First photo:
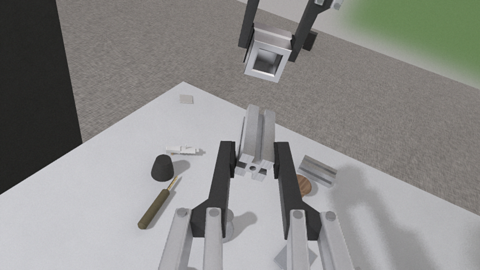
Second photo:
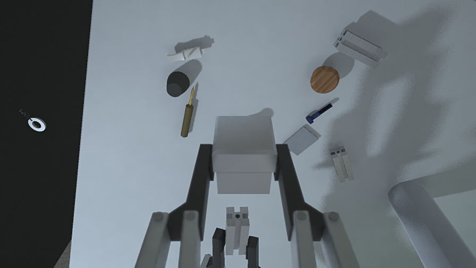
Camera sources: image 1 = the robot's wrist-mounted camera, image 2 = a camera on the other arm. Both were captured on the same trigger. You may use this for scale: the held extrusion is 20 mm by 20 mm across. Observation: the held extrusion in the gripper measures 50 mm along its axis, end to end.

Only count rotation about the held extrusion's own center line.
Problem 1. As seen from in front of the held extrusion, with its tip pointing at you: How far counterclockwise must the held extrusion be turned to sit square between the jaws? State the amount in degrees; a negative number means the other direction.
-19

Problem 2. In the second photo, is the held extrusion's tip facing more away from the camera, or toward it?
Toward

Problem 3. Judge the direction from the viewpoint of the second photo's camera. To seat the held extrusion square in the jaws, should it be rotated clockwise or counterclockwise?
Clockwise

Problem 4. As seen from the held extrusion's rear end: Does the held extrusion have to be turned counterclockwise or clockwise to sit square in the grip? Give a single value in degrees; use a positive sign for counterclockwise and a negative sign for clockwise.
19
